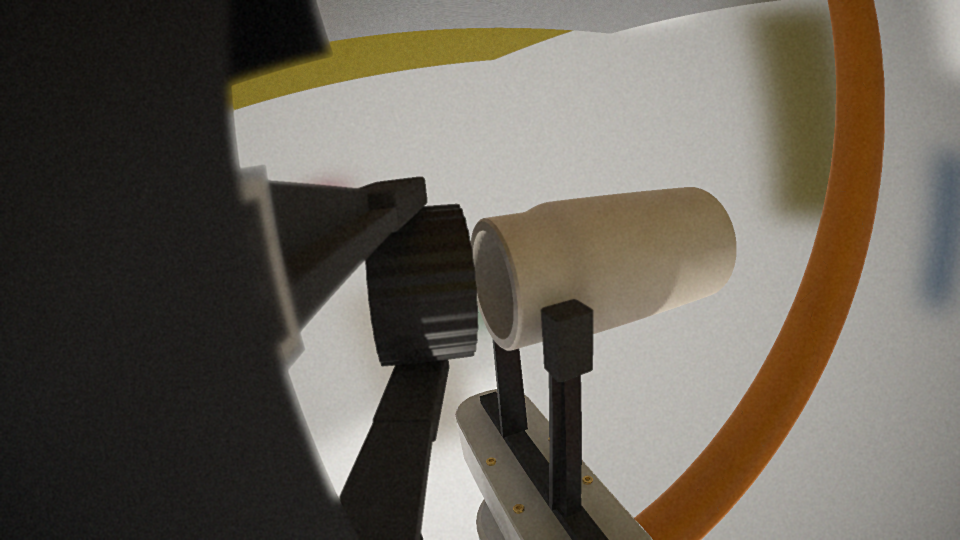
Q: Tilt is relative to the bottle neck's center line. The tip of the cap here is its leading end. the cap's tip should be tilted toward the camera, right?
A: no
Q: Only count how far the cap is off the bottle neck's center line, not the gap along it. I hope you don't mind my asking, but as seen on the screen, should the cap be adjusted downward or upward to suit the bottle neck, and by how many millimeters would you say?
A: Downward, 3.6 mm
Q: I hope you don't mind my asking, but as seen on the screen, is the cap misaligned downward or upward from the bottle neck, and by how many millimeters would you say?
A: Upward, 3.6 mm
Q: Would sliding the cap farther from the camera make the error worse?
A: No
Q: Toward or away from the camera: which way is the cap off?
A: Toward the camera
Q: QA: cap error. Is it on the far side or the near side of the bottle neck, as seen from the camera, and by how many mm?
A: Near side, 2.2 mm
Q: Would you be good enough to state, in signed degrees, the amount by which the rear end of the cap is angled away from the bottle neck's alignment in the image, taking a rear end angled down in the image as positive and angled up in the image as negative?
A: -6°
